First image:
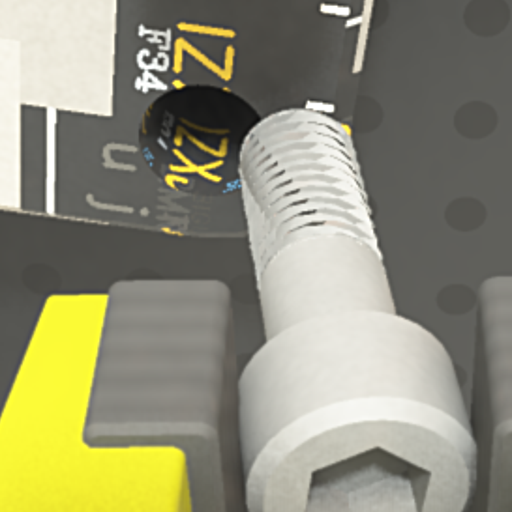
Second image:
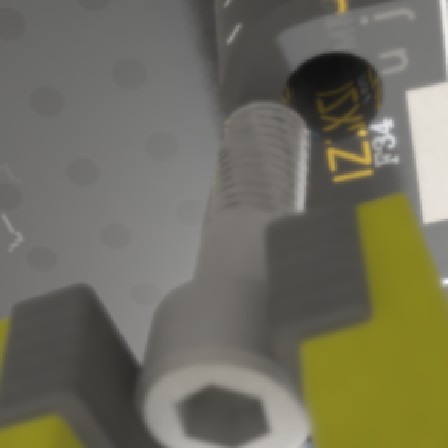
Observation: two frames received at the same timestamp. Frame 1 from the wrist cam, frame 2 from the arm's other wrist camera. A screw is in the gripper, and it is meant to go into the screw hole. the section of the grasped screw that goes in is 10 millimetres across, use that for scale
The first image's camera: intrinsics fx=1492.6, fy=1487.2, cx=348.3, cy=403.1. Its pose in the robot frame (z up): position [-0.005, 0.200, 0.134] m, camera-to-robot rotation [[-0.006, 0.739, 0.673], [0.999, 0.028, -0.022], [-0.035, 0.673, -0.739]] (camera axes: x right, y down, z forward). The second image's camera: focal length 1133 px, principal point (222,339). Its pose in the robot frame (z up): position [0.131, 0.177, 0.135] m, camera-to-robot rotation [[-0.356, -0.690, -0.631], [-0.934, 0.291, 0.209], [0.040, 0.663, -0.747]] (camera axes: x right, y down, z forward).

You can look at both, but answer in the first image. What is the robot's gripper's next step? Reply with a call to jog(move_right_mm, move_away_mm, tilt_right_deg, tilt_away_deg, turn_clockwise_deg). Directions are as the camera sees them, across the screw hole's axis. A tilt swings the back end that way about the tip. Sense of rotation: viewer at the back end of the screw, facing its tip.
jog(-8.0, 1.8, -10, 2, 0)
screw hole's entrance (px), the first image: (203,142)
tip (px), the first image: (295,156)
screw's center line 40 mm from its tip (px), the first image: (364,485)
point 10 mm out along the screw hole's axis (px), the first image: (190,208)
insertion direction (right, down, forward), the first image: [0.03, -0.67, 0.74]
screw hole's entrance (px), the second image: (332,97)
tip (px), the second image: (266,137)
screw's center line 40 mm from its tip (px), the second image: (223,408)
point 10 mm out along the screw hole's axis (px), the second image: (343,145)
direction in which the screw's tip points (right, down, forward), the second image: [0.12, -0.71, 0.69]
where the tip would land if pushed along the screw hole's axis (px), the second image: (264,124)
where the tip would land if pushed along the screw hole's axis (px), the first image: (297,140)
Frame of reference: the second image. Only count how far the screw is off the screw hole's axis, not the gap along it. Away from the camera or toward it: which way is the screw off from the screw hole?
away
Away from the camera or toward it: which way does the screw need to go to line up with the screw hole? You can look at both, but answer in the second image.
toward
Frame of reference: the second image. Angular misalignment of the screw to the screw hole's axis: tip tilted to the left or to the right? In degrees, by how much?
right, 10°
